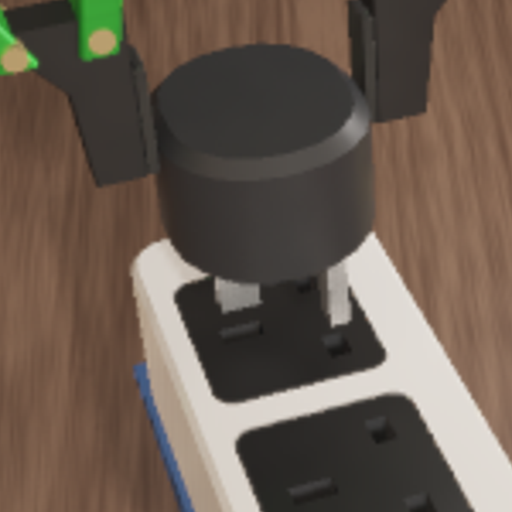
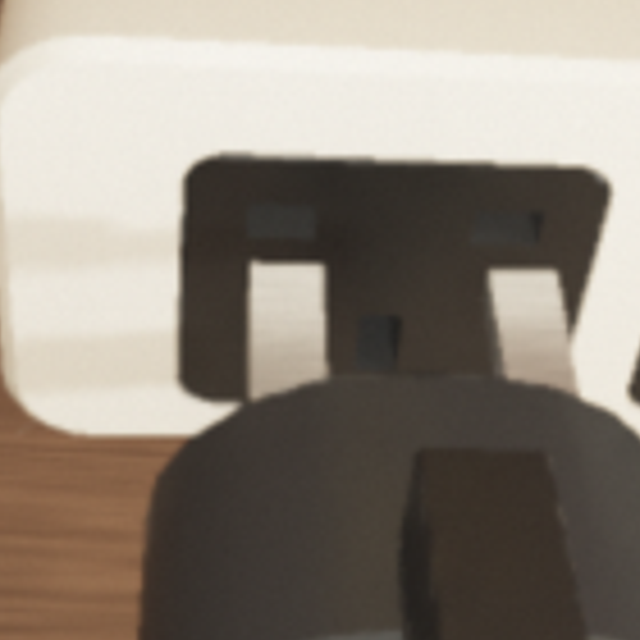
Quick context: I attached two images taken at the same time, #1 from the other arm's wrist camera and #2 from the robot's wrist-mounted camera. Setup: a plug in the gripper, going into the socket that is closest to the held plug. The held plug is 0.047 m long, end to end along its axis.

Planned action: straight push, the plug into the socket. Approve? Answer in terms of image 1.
Yes. It's lined up and straight, so guide it straight in.
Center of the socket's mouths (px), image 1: (276, 323)
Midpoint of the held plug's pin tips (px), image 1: (274, 295)
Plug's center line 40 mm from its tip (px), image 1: (258, 128)
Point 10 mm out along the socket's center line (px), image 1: (273, 285)
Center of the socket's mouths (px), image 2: (385, 293)
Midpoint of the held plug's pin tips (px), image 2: (392, 348)
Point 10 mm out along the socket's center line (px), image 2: (392, 368)
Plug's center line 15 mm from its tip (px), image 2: (403, 472)
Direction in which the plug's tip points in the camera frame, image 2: [-0.08, -0.67, 0.74]
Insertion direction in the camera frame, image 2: [-0.08, -0.67, 0.74]
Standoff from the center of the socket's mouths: 0.75 cm
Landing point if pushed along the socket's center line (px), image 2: (386, 293)
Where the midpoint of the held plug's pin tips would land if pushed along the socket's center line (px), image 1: (277, 323)
